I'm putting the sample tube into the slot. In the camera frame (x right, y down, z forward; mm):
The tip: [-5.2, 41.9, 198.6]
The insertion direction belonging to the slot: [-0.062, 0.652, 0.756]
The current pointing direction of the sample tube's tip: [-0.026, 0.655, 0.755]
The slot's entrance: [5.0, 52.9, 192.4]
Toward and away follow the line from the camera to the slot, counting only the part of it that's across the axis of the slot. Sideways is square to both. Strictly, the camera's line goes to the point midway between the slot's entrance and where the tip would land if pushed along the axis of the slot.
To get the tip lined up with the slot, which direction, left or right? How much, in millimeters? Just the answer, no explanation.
Right, 11.8 mm

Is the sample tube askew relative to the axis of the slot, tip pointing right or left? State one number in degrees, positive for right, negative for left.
+2

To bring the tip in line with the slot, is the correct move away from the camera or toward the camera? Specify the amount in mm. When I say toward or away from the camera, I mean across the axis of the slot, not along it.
Toward, 11.1 mm
